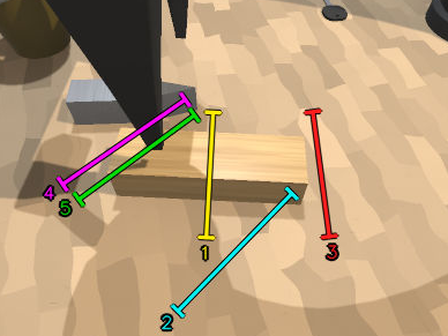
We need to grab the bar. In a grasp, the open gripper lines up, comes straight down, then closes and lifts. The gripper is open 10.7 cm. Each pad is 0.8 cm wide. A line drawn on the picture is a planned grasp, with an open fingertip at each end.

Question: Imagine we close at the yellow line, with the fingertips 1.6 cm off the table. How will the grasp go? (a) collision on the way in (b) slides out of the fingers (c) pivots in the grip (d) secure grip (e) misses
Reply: d
